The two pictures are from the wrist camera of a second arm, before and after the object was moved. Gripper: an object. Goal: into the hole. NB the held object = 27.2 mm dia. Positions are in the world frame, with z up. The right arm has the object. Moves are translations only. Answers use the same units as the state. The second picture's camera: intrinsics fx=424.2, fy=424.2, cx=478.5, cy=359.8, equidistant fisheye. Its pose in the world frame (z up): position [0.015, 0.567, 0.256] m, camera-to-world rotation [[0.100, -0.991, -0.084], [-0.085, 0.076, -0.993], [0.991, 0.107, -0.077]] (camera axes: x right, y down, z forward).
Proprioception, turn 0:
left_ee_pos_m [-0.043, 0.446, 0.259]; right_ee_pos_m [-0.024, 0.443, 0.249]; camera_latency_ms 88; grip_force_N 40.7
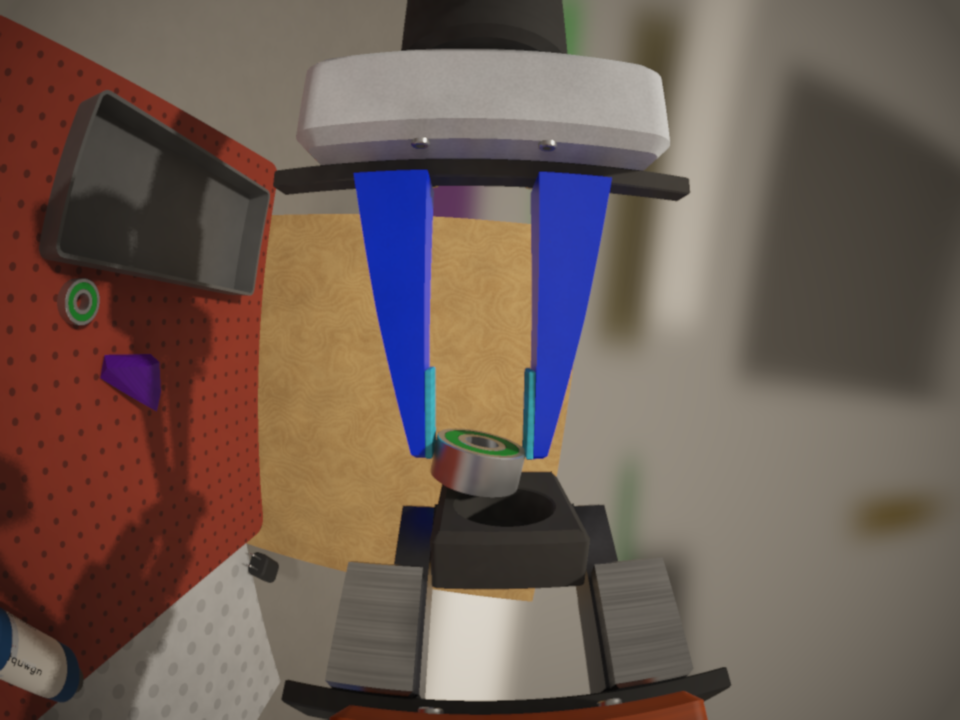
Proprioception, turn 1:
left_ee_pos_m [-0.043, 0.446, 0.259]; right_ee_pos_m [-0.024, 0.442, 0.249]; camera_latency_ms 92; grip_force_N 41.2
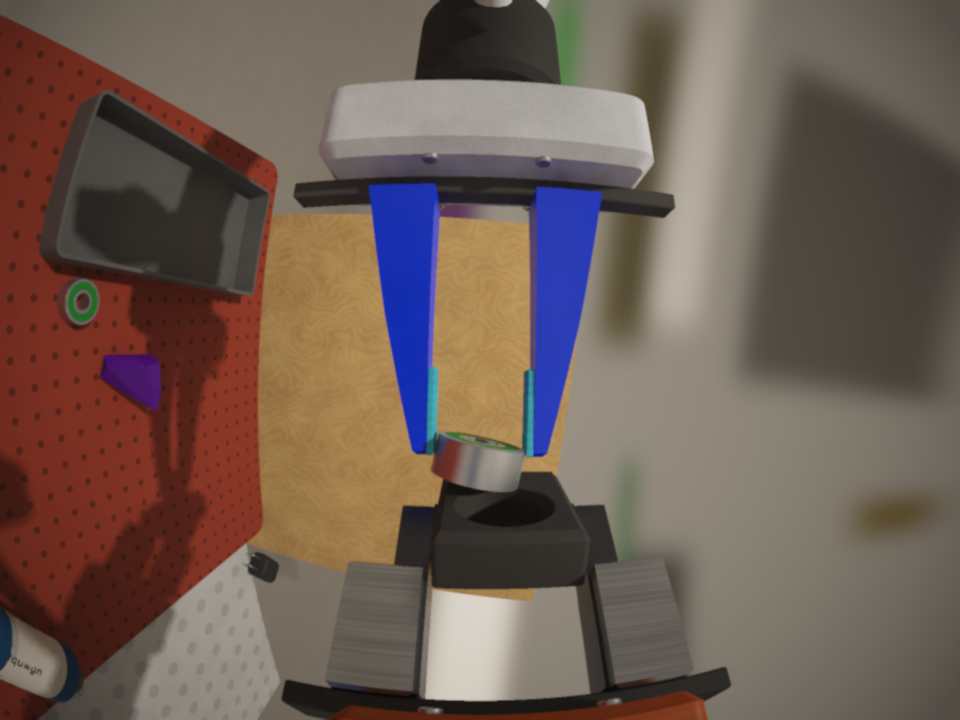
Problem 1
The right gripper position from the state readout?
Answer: [-0.024, 0.442, 0.249]

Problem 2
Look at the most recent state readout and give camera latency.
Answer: 92 ms
